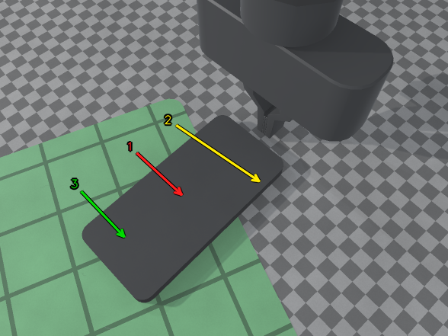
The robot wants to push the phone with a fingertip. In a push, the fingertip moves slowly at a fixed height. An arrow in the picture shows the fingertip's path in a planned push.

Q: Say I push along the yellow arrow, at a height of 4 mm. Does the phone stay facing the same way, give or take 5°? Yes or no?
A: No
